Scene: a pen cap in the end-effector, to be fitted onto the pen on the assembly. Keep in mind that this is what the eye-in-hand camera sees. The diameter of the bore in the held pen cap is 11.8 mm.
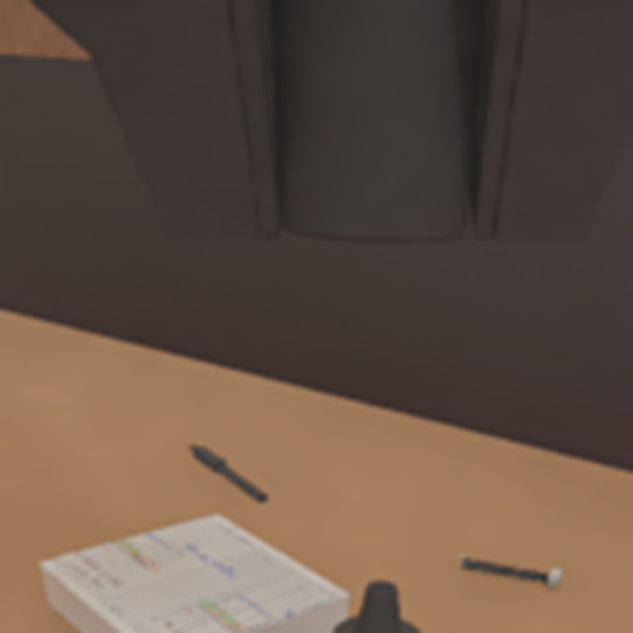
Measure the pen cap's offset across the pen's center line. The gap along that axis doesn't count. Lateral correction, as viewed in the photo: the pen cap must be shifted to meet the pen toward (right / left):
Right

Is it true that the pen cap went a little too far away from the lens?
Yes

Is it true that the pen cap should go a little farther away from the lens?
No

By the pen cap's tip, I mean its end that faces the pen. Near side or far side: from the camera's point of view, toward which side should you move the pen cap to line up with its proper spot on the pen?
Near side
